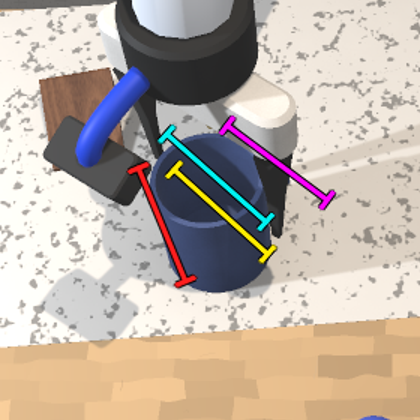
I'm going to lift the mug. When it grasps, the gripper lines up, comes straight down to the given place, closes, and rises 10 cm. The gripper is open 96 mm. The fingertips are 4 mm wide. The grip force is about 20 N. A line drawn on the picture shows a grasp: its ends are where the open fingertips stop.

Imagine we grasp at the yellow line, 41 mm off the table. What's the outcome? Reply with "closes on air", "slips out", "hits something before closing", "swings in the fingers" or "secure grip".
secure grip
